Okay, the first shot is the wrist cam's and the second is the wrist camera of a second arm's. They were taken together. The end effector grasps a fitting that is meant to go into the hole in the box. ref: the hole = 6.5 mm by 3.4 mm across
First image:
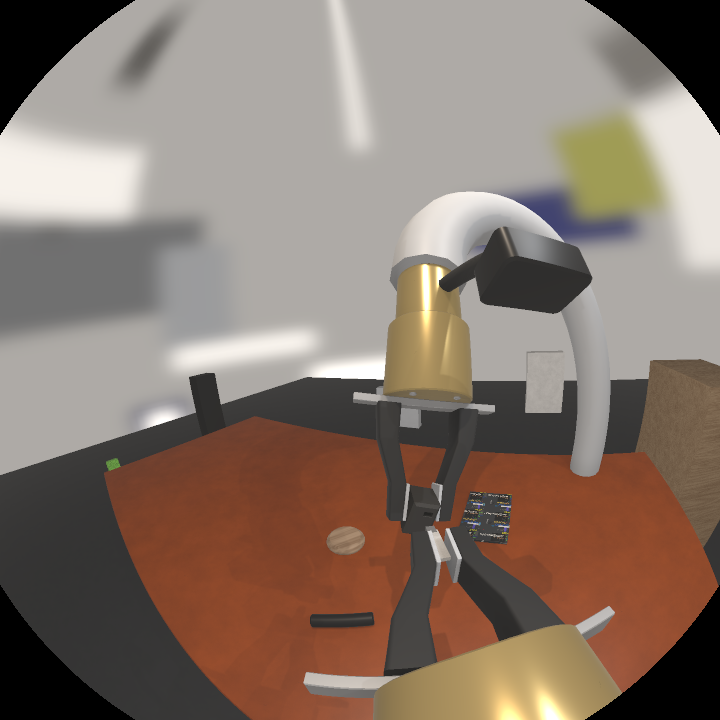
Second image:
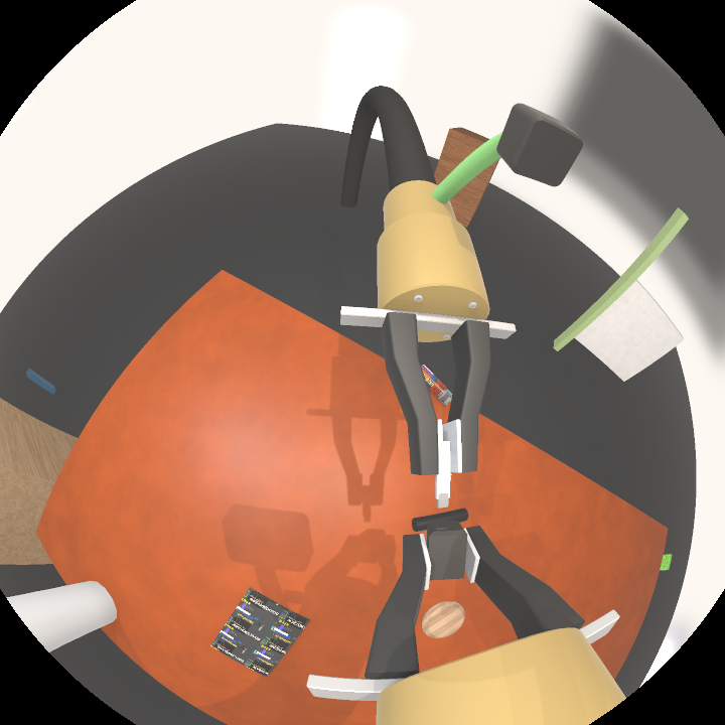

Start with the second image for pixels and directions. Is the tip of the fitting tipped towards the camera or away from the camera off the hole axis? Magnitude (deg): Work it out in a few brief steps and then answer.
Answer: If it were straight, the fitting would be seen about 80° from end-on
It's seen about 74° from end-on
Its rear end leans 80 - 74 = 6° towards the camera, so its tip points away from the camera
So: away, 6 degrees
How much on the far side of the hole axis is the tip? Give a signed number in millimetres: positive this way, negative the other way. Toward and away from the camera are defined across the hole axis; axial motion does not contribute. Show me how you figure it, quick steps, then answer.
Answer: The second image: tip at (442, 507), hole at (442, 528)
The first image: tip at (429, 527), hole at (428, 514)
Let g be the gap along the axis, d the offset away from the second image's camera, and s the offset to the right in the second image
s ≈ -0.2 mm
In the second image it looks 12.4 mm out along the axis: 0.97 g + 0.26 d = 12.4
In the first image it looks -1.8 mm across the axis (right is positive): -0.63 d - 0.77 s = -1.8
Solving: g = 12.0 mm, d = 3.1 mm
So: 3.1
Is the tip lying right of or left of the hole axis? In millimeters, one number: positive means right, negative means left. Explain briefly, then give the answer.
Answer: Tip at (442, 507), hole at (442, 528)
Gap along the axis ≈ 12.0 mm
Pushed straight in, it lands at (441, 527)
Its miss has a component of 0.4 px left
Scale that way ≈ 1.81 px/mm
Offset = 0.4 / 1.81 = 0.2 mm
So: -0.2
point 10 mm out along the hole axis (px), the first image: (430, 522)
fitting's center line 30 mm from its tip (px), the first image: (440, 552)
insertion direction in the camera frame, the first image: [0.05, -0.01, 1.00]
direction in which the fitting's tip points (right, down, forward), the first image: [0.03, 0.09, 1.00]
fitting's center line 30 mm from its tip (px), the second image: (443, 454)
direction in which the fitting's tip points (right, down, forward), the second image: [0.00, 0.97, -0.26]
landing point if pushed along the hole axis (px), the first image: (426, 518)
